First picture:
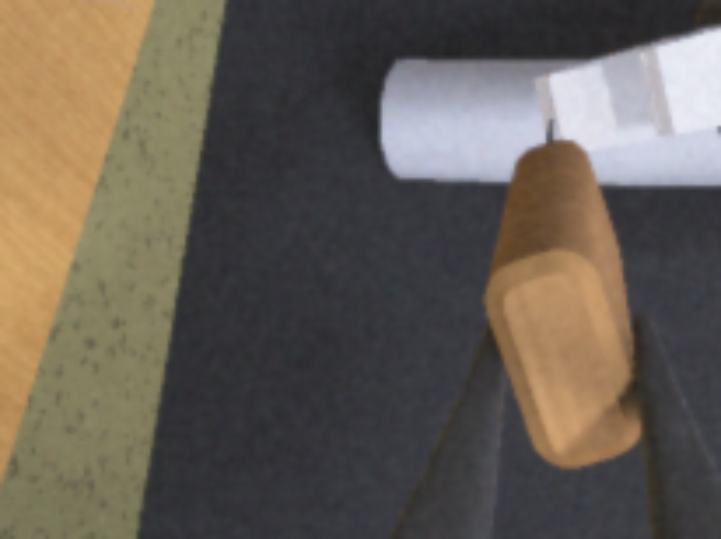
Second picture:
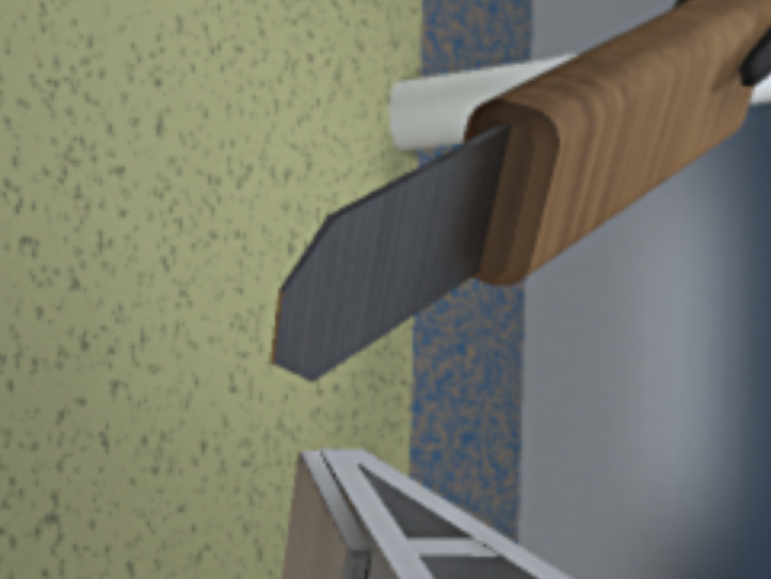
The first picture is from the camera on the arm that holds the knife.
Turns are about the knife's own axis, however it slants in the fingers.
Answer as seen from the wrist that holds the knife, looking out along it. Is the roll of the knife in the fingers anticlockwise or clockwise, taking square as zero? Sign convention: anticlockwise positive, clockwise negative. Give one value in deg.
18

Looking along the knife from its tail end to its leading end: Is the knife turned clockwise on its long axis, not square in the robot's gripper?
no

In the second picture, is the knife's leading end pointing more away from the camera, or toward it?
toward

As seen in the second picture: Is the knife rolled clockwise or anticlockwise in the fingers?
clockwise

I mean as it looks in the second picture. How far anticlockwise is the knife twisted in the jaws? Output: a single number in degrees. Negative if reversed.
-18
